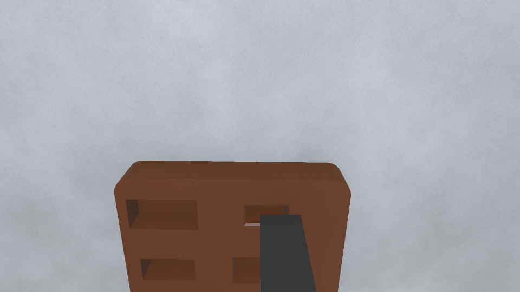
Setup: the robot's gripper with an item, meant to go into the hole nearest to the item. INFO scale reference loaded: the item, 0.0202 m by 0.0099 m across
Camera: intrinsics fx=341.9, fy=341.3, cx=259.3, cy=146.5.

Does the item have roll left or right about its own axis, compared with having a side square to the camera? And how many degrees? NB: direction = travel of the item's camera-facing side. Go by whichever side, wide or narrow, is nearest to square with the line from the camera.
right, 6°
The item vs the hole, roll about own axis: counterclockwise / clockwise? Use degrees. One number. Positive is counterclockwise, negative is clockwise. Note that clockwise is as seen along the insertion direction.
+1
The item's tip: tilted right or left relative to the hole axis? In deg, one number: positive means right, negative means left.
+1
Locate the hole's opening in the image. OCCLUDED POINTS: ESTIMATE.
(266, 215)
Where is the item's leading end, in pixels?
(280, 221)
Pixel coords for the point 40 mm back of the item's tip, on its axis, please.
(285, 279)
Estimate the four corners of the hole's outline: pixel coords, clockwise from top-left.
(246, 206), (287, 207), (286, 224), (246, 224)
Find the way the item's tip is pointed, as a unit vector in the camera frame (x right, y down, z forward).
[0.00, -0.37, 0.93]
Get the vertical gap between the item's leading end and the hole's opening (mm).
6.1 mm
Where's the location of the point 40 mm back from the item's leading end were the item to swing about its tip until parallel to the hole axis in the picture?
(286, 280)
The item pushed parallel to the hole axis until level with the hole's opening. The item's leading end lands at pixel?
(279, 215)
